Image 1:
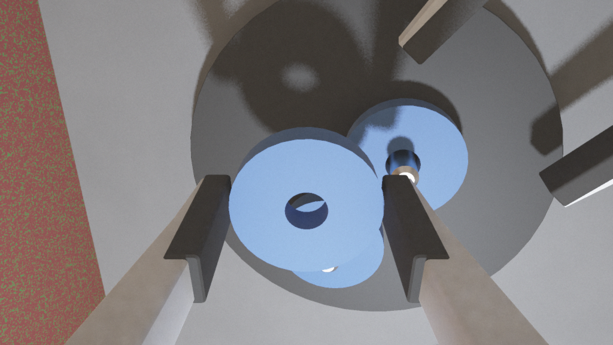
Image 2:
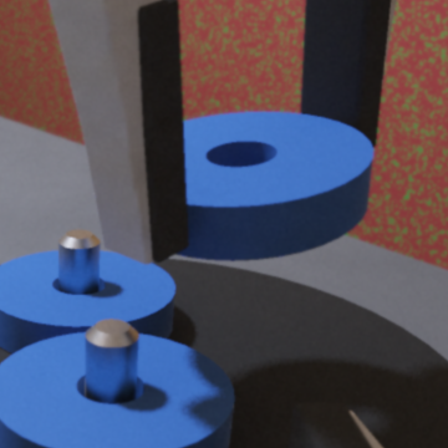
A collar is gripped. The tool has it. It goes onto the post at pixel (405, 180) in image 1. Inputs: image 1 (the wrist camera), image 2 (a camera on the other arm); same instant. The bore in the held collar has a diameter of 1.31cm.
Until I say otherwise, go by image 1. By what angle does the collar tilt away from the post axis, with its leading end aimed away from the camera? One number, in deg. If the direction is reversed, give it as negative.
0
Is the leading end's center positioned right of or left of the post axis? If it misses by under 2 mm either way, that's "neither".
Left
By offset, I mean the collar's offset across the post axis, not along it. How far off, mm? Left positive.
32 mm
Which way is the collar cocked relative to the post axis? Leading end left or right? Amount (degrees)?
9° left
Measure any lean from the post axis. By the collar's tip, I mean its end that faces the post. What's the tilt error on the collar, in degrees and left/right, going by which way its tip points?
9° left
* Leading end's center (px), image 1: (306,194)
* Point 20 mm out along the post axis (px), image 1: (409,210)
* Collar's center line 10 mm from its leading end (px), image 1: (306,211)
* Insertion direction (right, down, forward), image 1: [0.16, -0.44, 0.88]
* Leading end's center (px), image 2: (241,204)
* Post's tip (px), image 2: (112,326)
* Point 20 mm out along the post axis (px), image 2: (115,219)
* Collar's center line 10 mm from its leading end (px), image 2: (241,154)
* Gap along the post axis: 16 mm
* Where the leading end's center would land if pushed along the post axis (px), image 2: (232,282)
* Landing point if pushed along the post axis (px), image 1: (313,172)
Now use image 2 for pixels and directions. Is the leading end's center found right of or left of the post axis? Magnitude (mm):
22 mm right
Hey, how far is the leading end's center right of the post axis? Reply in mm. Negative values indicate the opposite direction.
22
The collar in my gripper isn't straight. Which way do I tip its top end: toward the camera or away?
Away from the camera.
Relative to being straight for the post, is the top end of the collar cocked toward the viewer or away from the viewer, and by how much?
Toward the viewer, 7°
